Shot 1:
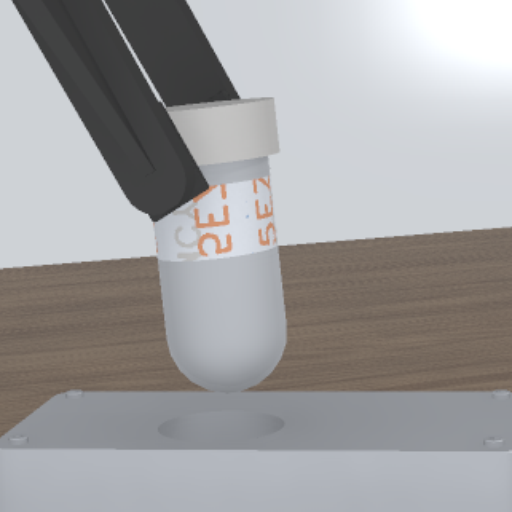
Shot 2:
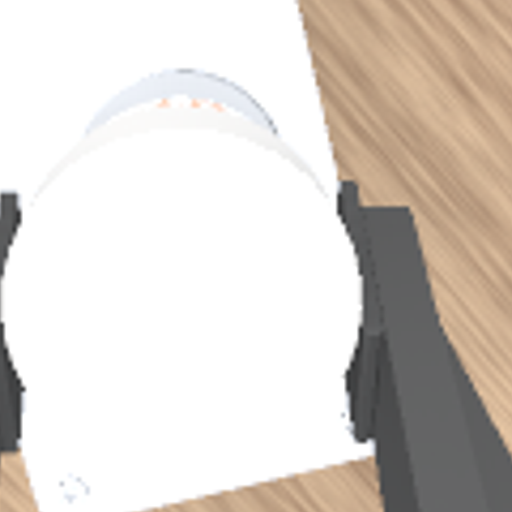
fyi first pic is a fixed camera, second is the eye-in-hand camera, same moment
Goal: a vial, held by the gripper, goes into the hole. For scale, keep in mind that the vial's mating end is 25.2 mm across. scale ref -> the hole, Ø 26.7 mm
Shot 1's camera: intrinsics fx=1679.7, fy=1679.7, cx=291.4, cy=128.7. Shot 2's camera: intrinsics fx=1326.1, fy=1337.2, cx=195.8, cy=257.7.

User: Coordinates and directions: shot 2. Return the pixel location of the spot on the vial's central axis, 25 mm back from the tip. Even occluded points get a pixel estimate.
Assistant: (179, 206)
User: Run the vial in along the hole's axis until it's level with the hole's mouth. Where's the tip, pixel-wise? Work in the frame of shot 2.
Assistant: (179, 150)
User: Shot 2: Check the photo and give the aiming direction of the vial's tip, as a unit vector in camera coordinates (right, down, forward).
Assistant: [-0.02, -0.28, 0.96]
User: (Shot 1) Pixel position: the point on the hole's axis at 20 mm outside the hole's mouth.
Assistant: (217, 331)
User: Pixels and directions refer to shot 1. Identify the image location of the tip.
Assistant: (233, 390)
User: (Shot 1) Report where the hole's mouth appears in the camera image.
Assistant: (221, 425)
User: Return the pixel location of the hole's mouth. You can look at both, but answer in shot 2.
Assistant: (185, 171)
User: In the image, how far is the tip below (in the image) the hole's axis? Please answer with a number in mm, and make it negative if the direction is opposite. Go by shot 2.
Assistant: -2.8
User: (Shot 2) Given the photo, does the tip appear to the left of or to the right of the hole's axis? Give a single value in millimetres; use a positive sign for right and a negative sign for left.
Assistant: -0.7
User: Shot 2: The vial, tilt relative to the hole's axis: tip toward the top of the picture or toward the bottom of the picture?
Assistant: Up
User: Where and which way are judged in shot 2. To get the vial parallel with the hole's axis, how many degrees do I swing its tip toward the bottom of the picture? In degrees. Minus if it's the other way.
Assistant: 4
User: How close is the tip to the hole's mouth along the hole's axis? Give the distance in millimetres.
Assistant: 7.6 mm
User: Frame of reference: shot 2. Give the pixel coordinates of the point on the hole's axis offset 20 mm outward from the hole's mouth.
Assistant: (183, 196)
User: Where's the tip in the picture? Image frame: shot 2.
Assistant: (178, 158)
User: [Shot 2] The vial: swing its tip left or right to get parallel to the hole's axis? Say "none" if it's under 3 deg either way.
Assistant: none
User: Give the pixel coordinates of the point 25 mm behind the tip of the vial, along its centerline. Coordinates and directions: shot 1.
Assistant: (220, 271)
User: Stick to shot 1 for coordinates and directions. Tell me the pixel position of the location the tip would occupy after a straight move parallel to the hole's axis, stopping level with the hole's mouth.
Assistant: (234, 425)
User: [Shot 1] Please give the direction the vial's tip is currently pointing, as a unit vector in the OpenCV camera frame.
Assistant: [0.11, 0.99, 0.06]
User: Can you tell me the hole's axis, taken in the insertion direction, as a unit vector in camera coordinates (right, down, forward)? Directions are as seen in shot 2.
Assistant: [0.00, -0.21, 0.98]
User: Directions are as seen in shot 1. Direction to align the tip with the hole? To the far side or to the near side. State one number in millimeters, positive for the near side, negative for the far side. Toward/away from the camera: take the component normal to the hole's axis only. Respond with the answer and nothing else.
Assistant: -0.5
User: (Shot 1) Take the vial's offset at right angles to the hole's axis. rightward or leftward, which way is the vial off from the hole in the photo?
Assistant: rightward
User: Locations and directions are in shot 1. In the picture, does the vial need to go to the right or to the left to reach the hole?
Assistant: It needs to go to the left.
